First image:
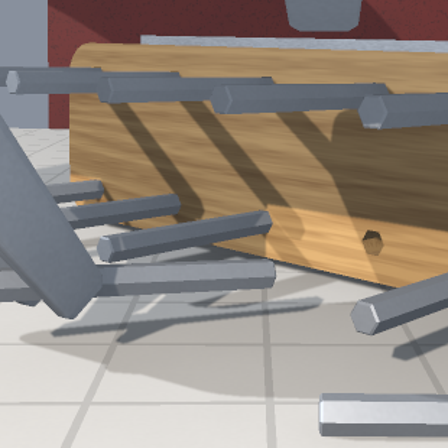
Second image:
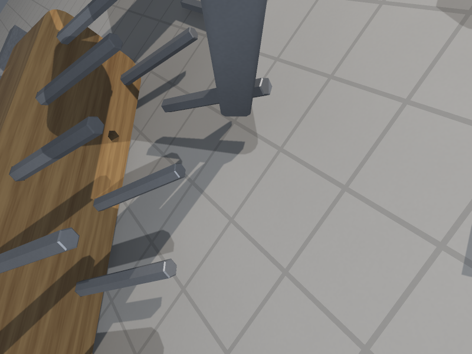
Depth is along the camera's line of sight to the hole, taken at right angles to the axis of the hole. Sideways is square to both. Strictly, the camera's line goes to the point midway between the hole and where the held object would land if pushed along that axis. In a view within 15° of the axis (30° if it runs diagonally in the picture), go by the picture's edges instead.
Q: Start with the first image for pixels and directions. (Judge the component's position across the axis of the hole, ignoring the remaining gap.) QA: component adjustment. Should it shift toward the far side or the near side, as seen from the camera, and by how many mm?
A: Far side, 0.7 mm

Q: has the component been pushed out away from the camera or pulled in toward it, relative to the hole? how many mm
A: pulled in toward the camera, 0.7 mm

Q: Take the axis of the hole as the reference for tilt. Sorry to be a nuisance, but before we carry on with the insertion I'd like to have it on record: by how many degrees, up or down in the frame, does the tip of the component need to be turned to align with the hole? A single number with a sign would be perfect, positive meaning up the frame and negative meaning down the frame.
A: +10°

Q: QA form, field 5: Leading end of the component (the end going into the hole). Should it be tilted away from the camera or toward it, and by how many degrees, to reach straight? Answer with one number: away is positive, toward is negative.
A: 19°

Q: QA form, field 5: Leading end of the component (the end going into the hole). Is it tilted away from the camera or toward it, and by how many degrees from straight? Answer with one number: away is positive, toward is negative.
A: -19°

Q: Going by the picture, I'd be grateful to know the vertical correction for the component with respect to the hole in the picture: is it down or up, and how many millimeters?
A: Up, 1.1 mm

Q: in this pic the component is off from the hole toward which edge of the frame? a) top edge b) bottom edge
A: b

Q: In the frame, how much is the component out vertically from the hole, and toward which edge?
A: 1.1 mm, toward the bottom edge
